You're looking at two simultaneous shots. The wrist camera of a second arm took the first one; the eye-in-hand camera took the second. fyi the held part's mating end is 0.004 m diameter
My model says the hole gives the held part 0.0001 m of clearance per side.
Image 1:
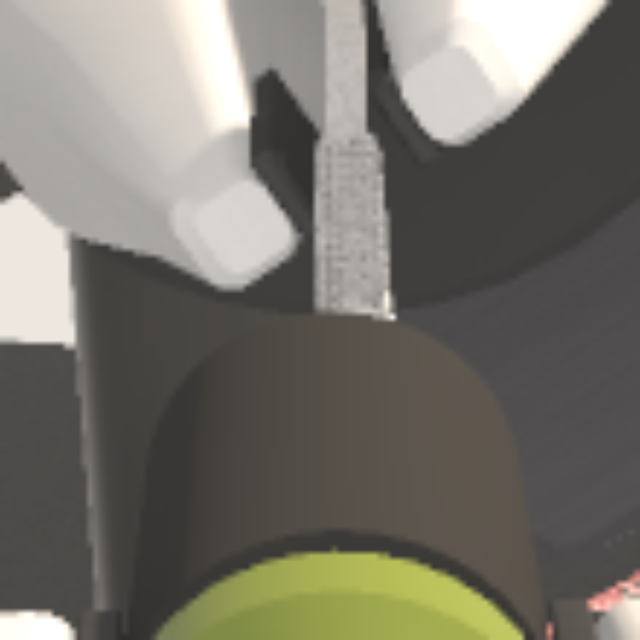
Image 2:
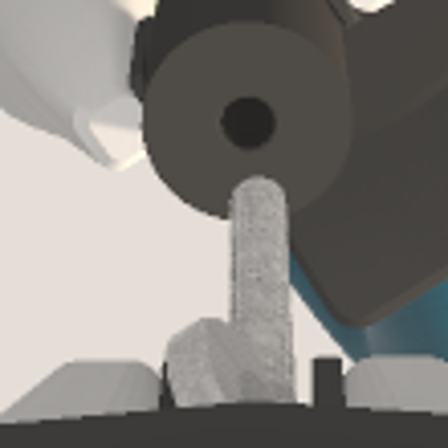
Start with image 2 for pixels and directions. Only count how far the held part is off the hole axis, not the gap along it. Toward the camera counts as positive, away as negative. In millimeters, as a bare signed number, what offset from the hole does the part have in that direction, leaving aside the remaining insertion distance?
1.3
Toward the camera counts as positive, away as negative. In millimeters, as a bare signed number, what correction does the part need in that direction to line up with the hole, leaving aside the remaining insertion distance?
-1.3
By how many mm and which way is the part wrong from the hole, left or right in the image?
0.7 mm right
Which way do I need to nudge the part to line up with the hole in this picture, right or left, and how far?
Left, 0.7 mm
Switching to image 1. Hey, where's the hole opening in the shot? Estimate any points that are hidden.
(333, 488)
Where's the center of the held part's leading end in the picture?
(355, 342)
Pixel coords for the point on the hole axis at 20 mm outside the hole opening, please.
(329, 334)
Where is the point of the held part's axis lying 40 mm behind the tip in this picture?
(346, 118)
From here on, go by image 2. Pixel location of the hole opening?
(247, 123)
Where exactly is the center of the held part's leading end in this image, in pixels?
(258, 202)
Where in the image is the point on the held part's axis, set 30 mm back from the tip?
(261, 386)
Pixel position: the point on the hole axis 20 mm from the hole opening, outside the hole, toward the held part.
(248, 215)
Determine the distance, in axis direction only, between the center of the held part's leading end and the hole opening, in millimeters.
20.7 mm
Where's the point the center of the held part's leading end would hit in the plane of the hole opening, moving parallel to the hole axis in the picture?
(256, 107)
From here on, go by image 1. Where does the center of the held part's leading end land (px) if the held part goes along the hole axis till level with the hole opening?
(362, 503)
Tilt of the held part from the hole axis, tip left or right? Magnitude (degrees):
0°
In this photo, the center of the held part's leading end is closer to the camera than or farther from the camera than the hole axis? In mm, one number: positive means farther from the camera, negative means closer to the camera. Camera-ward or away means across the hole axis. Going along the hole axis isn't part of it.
0.7
